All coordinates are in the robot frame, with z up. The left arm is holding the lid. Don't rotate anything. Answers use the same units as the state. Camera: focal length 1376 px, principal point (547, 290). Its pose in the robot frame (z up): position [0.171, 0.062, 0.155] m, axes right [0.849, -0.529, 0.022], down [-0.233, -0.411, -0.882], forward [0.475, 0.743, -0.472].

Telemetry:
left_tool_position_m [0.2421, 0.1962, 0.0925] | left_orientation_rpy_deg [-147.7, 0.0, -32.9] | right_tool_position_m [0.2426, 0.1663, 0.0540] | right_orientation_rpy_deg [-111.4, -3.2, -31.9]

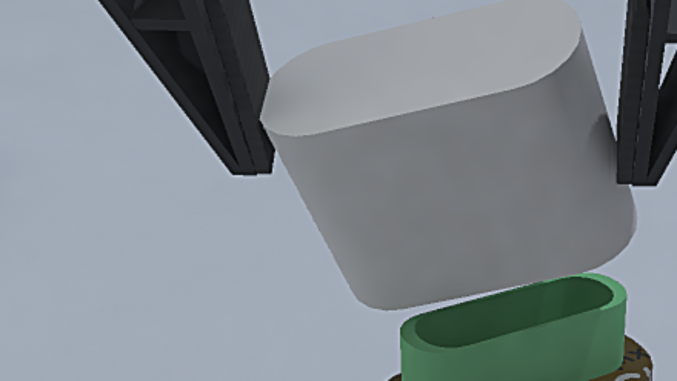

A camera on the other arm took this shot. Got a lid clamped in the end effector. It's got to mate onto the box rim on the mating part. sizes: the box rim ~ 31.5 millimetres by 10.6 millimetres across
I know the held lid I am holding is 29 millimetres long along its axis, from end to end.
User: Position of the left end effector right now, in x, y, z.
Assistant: [0.2421, 0.1962, 0.0925]
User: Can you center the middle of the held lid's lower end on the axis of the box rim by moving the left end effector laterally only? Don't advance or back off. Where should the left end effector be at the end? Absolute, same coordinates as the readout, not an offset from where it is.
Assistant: [0.2439, 0.1928, 0.0925]
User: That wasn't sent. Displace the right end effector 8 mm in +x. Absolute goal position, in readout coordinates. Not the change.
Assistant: [0.2506, 0.1663, 0.0540]
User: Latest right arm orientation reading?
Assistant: [-111.4, -3.2, -31.9]
